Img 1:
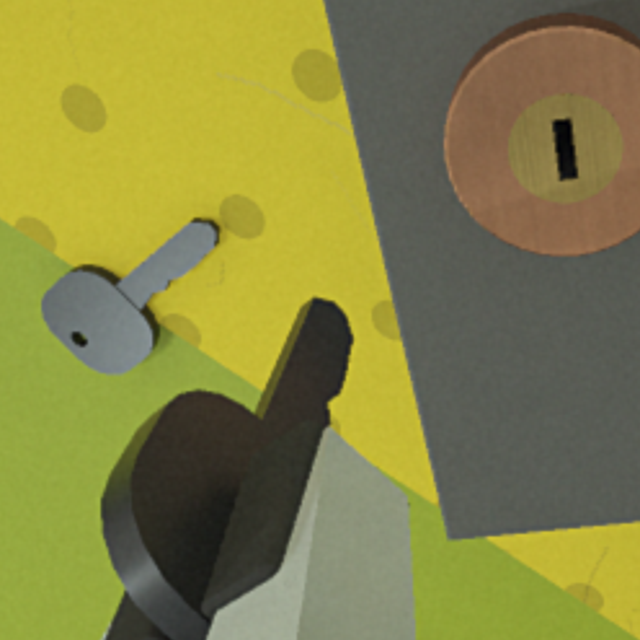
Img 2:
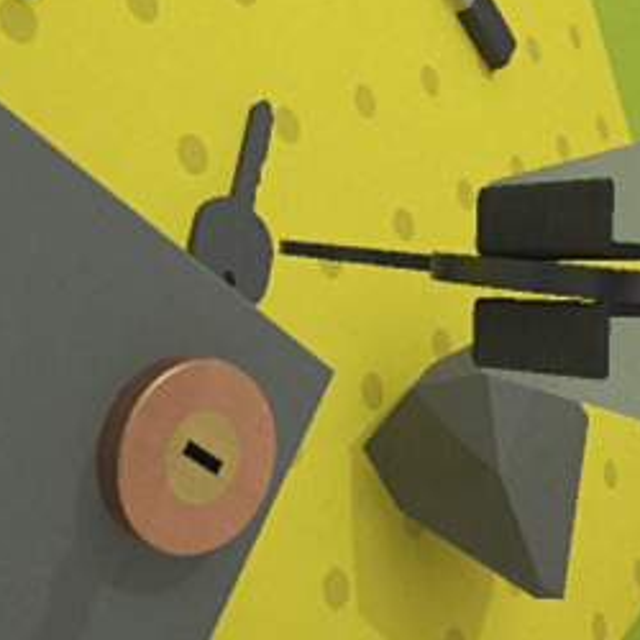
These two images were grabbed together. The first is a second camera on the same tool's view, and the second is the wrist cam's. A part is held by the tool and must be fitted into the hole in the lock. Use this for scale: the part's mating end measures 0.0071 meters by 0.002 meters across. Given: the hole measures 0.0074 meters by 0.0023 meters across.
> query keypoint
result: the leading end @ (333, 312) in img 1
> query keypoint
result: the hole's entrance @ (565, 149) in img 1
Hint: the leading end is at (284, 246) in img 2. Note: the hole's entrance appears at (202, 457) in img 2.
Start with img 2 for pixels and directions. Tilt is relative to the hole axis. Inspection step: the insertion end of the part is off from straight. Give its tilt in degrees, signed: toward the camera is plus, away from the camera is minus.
4°

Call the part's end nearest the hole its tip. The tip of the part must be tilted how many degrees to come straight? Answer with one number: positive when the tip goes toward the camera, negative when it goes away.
-4°

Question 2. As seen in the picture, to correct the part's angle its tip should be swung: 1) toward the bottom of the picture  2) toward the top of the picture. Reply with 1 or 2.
1

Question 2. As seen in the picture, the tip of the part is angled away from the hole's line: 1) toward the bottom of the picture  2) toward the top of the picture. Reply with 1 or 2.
2

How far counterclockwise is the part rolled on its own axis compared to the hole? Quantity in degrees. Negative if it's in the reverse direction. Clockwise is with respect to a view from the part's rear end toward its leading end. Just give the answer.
30

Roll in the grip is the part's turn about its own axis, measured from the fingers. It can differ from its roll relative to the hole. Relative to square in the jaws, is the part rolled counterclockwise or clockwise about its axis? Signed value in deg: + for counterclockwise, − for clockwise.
0
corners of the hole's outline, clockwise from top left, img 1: (551, 120), (571, 117), (578, 178), (559, 181)
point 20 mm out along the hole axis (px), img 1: (569, 226)
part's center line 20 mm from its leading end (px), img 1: (300, 403)
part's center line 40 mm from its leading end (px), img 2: (549, 276)
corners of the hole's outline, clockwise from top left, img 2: (188, 438), (223, 461), (216, 476), (181, 453)
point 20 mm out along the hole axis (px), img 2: (298, 486)
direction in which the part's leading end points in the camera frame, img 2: [-0.65, -0.09, 0.76]
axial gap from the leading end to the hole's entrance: 11 mm
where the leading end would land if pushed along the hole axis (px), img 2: (235, 245)
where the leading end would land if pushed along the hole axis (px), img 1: (348, 268)
